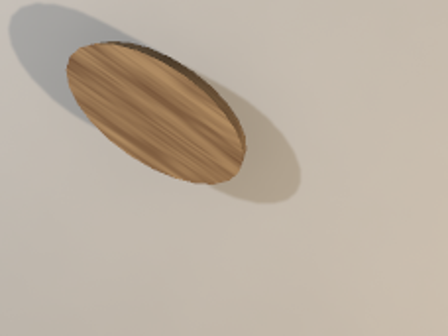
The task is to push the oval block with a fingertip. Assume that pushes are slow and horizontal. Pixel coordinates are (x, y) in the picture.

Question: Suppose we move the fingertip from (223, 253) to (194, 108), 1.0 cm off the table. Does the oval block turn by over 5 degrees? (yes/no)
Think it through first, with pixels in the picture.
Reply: In the picture, it goes mostly up.
The center of mass is at (162, 112).
The push's line passes right of the center of mass.
Pushing up, right of the center of mass, turns it counterclockwise.
Answer: yes
